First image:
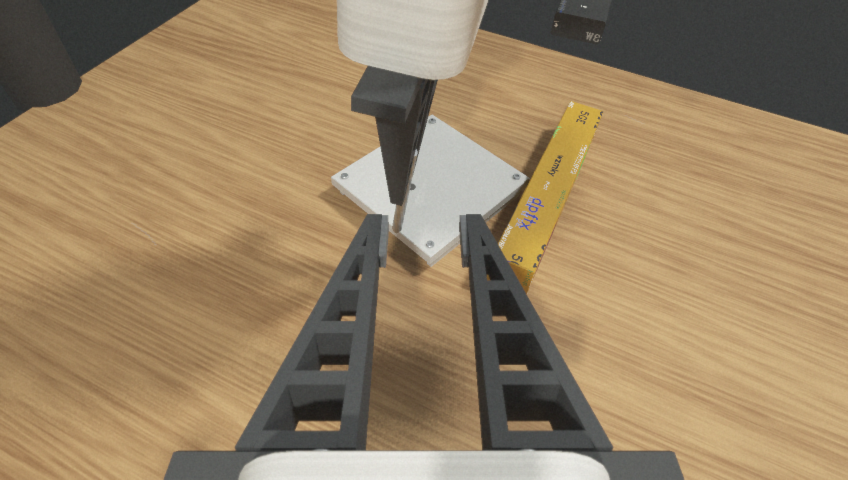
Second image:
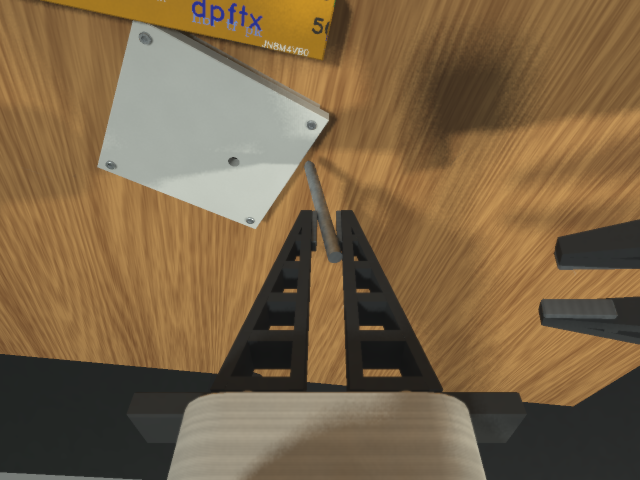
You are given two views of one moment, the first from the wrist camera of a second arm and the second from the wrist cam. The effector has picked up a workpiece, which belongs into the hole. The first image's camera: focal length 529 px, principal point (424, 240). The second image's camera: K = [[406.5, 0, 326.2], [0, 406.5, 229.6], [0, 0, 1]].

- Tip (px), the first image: (396, 230)
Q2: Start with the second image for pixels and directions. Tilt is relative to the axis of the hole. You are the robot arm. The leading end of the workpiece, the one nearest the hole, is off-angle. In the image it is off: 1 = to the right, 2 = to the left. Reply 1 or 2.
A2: 2
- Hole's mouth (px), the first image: (411, 186)
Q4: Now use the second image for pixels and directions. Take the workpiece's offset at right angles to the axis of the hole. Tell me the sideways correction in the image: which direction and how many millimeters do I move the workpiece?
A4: Left, 34 mm
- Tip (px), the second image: (308, 163)
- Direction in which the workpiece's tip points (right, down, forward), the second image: [-0.17, -0.60, 0.79]
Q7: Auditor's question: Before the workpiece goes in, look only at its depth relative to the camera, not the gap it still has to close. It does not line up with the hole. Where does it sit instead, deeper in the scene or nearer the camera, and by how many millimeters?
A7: Nearer the camera, 9 mm
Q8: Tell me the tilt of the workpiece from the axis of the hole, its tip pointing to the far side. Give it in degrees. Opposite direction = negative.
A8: 10
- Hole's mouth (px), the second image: (233, 161)
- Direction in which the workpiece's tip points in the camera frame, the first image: [-0.13, 0.45, 0.88]
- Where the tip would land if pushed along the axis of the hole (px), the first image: (396, 234)
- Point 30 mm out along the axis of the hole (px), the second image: (222, 203)
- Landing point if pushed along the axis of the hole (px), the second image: (308, 159)
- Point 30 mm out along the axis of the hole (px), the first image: (412, 146)
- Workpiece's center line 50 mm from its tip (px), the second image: (326, 227)
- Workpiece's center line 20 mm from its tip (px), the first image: (400, 211)
